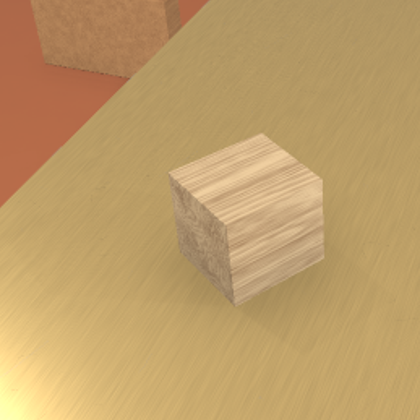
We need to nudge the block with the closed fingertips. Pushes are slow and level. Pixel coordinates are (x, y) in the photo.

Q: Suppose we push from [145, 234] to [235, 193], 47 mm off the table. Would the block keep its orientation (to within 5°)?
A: Yes
